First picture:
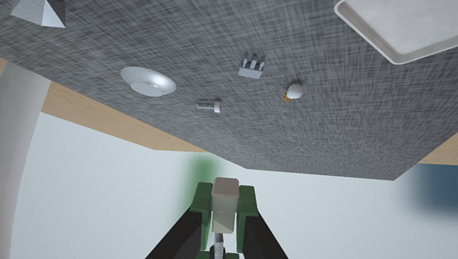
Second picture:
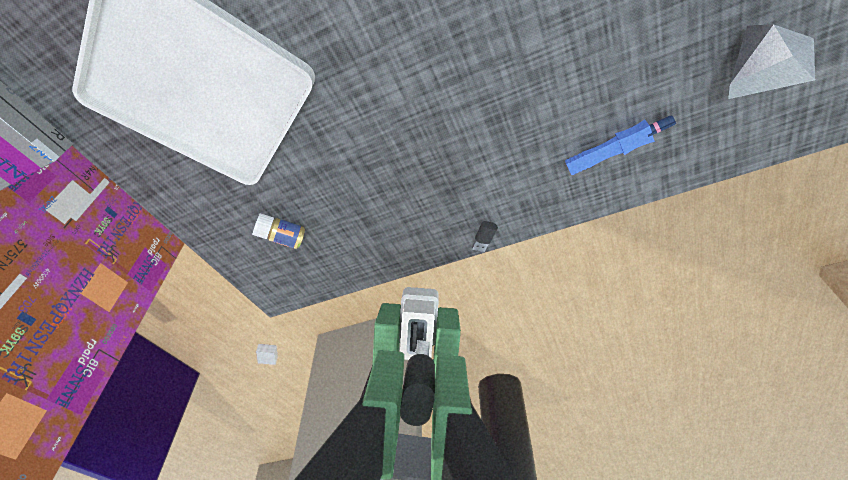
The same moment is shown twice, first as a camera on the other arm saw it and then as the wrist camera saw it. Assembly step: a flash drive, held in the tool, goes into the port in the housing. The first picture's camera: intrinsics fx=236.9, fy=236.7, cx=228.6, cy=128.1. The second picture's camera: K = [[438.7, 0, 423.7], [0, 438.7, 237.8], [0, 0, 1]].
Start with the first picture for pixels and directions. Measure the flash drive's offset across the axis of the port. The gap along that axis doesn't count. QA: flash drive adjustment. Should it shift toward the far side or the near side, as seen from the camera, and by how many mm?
Far side, 5 mm

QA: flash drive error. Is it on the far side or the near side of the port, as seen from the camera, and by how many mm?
Near side, 5 mm

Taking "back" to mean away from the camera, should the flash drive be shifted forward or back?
back

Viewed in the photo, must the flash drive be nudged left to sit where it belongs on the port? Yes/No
No

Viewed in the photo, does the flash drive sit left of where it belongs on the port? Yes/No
Yes
